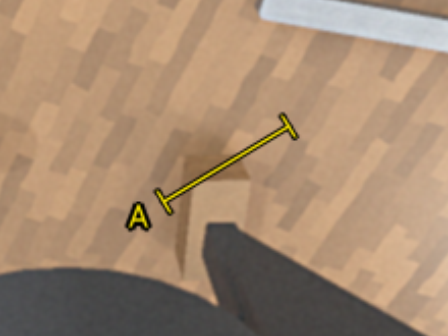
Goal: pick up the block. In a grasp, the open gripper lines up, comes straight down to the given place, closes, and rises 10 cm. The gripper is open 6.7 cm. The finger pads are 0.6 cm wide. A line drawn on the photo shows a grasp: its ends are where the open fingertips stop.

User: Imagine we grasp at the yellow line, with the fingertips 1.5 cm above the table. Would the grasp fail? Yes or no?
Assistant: Yes
